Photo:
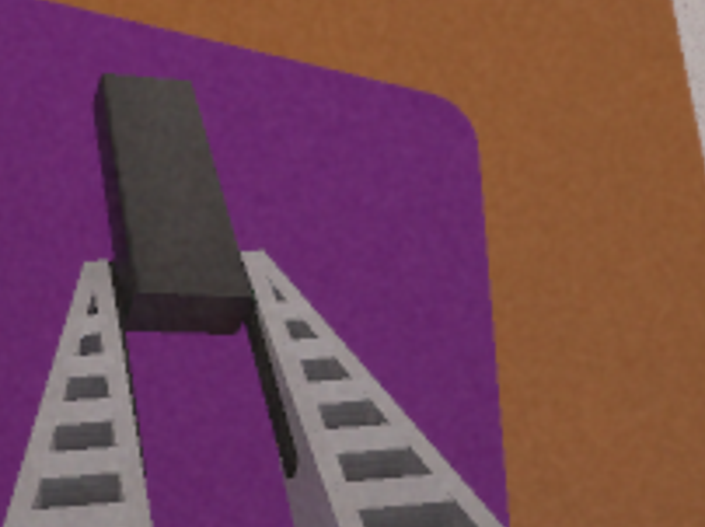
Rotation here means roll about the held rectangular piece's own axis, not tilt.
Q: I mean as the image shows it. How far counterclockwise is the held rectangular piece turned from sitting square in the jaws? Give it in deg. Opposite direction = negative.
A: -10

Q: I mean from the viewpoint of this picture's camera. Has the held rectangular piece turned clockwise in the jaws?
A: Yes

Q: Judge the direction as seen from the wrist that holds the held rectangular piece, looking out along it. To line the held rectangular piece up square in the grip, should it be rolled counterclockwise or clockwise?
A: Counterclockwise
